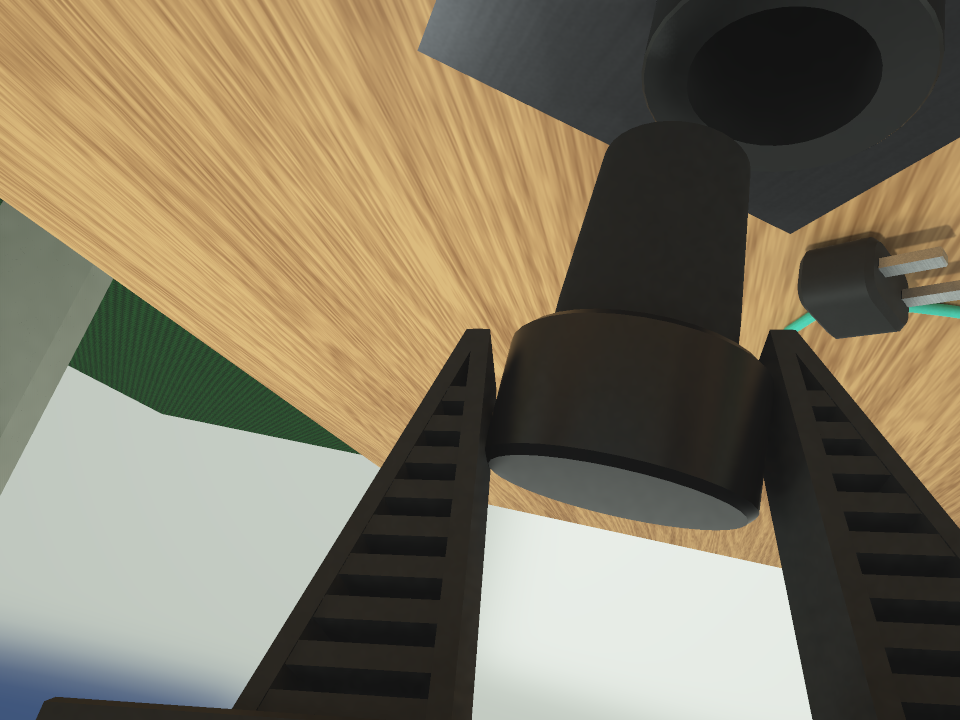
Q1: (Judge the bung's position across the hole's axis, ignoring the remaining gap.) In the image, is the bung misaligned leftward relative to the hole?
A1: Yes

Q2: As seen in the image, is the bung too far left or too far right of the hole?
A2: Too far left

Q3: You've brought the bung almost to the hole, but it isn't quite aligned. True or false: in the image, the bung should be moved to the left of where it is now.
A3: False

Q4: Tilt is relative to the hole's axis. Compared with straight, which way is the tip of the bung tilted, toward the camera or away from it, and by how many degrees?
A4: Toward the camera, 2.0°

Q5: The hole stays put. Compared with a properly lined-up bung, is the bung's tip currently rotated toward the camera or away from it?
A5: The tip is rotated 2.0° toward the camera.

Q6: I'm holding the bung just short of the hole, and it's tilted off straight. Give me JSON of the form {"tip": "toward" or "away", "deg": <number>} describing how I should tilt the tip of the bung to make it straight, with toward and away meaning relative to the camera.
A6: {"tip": "away", "deg": 2.0}

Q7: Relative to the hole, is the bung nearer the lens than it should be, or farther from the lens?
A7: Farther
